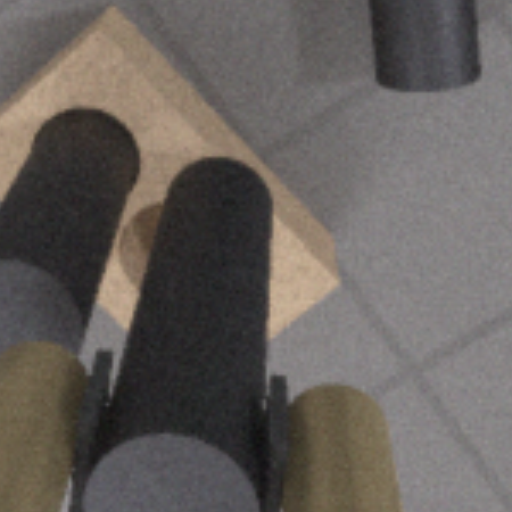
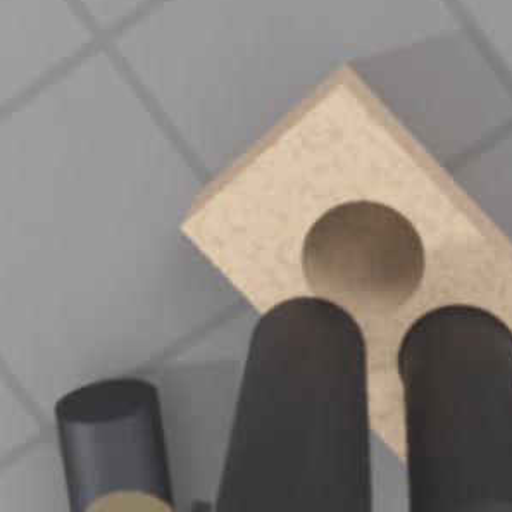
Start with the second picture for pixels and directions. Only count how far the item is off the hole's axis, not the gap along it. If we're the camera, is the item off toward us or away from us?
away from us

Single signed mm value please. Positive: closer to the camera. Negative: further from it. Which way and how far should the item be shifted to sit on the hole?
13.7

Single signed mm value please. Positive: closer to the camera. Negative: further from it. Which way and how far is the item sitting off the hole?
-13.7

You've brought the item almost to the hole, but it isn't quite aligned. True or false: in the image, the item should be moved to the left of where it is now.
False
